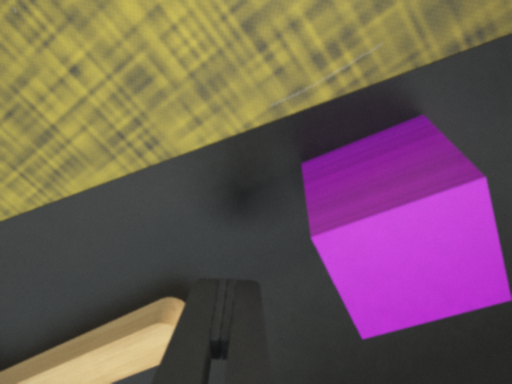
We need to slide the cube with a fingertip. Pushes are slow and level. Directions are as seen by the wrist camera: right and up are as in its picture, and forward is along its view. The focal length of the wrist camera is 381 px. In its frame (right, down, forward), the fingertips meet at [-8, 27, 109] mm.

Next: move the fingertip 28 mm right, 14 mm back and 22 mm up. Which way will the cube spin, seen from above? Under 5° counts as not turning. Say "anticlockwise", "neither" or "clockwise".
clockwise

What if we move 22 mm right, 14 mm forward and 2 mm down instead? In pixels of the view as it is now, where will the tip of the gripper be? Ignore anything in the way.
[299, 281]

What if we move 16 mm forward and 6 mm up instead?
[231, 257]
